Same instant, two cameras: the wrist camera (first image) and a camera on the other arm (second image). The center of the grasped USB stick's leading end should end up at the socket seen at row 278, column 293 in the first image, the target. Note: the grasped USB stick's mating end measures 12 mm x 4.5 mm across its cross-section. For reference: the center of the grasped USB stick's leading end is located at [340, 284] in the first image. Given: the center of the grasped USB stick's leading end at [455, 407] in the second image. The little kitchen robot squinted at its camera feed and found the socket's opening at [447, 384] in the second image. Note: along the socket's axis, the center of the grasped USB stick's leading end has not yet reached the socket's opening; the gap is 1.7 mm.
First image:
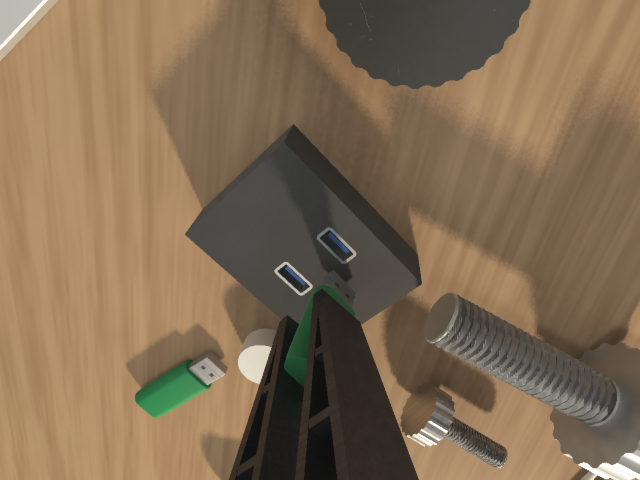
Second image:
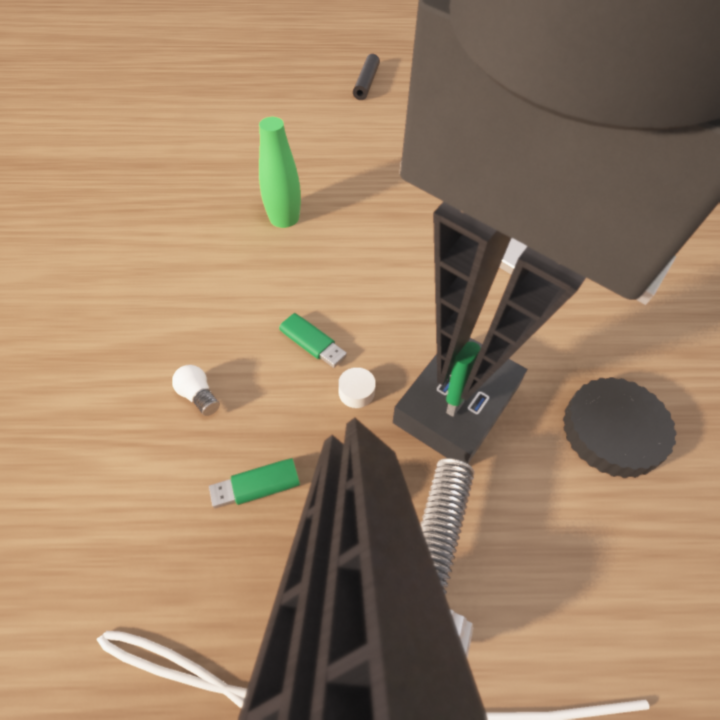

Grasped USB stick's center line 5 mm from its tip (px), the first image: [337, 292]
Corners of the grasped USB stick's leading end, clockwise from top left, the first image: [324, 275], [333, 269], [356, 293], [346, 299]
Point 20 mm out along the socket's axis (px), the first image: [284, 313]
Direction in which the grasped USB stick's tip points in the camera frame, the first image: [0.21, -0.46, 0.86]
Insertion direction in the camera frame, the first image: [0.10, -0.48, 0.87]
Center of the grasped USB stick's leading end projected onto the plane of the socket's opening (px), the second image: [454, 409]
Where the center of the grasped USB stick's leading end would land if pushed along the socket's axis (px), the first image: [340, 281]
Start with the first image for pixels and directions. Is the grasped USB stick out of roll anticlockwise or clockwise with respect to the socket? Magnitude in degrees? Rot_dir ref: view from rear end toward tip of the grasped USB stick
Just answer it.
0°
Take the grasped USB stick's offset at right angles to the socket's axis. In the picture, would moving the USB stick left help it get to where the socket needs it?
Yes
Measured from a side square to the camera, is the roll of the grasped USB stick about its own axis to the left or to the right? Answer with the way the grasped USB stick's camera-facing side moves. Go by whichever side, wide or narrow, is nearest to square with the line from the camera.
Right
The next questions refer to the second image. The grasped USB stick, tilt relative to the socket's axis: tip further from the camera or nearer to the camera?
Nearer
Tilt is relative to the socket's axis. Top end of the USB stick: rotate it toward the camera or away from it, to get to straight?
Toward
